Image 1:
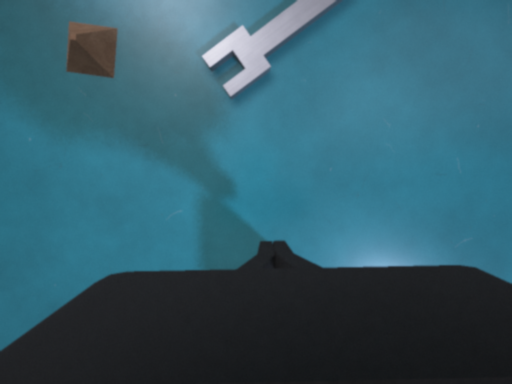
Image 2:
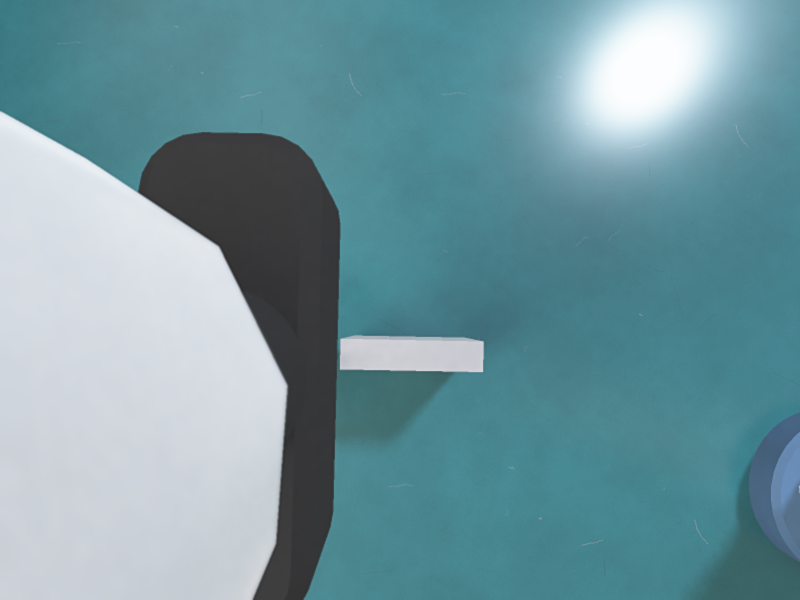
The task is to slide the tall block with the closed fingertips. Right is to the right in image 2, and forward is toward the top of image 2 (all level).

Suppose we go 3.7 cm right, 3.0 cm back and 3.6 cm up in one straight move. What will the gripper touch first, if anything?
The tall block
